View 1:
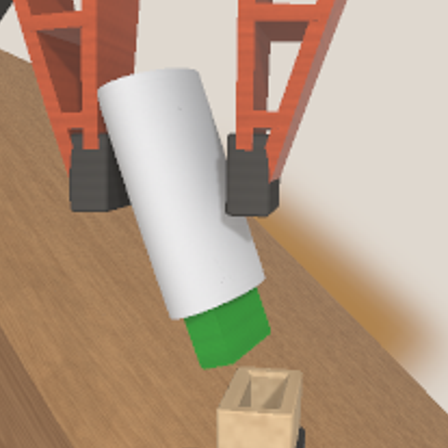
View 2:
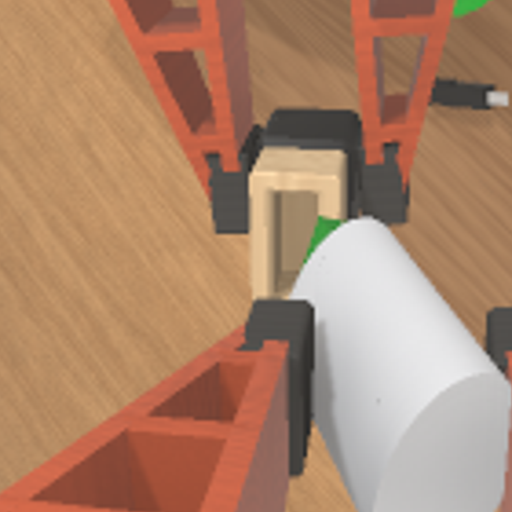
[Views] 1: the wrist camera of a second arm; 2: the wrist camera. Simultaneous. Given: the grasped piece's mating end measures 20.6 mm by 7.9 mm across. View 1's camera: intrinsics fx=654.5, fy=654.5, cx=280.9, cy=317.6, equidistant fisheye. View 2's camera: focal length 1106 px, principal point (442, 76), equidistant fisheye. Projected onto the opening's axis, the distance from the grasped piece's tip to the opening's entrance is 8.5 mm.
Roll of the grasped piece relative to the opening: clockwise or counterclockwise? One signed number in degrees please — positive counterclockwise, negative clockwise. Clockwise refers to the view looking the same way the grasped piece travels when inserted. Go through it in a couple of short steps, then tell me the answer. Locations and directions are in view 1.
Across its leading end, its midline runs from (224, 353) to (252, 348)
Matched to the opening, that would run from (222, 355) to (254, 346)
So it's rolled about 18° clockwise
Answer: -18

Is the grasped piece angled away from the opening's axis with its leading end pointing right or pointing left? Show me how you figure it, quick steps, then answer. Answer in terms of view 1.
Leading end at (238, 351)
50 mm back along its center line: (167, 137)
If it were straight, that would be at (243, 124)
The difference has a component of 77.3 px left
At about 4.65 px/mm, that's 77.3 / 4.65 = 16.6 mm
Its tail end leans asin(16.6 / 50) = 19° that way, so its leading end points right
Answer: right

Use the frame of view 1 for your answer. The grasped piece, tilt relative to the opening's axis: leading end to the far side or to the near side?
near side

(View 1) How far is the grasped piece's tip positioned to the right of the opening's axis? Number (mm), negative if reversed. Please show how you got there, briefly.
Leading end at (238, 351), opening at (262, 388)
Gap along the axis ≈ 8.5 mm
Pushed straight in, it lands at (237, 386)
Its miss has a component of 25.0 px left
Scale that way ≈ 4.38 px/mm
Offset = 25.0 / 4.38 = 5.7 mm
Answer: -5.7

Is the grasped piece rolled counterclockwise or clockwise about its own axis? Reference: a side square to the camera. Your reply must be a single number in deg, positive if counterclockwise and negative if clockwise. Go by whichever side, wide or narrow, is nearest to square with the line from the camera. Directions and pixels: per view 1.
-32

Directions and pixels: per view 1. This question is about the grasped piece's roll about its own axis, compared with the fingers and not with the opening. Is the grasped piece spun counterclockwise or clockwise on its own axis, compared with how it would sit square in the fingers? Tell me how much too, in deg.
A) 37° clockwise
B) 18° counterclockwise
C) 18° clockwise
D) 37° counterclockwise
C
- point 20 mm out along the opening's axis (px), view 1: (265, 303)
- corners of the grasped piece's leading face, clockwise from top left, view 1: (203, 369), (243, 339), (270, 333), (232, 364)
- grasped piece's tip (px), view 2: (321, 271)
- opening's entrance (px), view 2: (294, 249)
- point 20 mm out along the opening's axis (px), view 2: (280, 297)
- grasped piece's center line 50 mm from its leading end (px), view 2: (414, 426)
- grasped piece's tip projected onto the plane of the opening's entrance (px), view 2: (326, 252)
